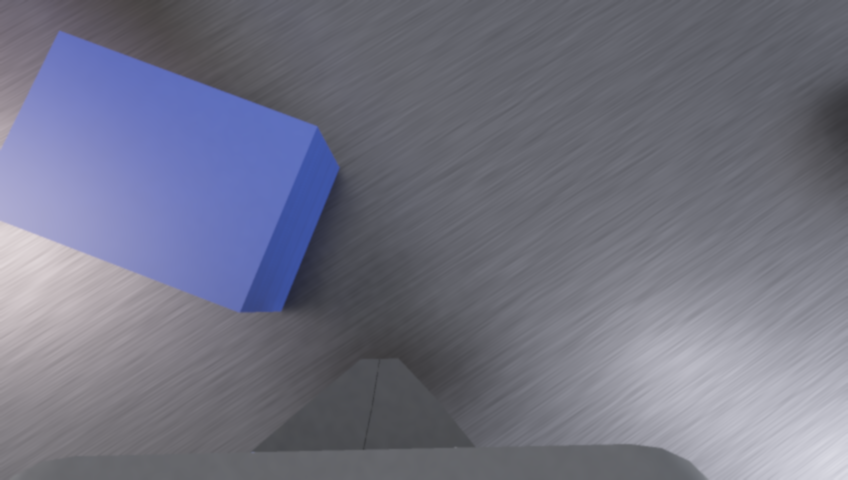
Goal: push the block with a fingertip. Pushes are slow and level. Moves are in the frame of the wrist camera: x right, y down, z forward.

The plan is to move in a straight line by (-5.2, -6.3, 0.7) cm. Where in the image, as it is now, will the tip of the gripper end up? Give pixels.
(206, 163)

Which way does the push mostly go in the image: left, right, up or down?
up

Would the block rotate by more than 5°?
Yes.
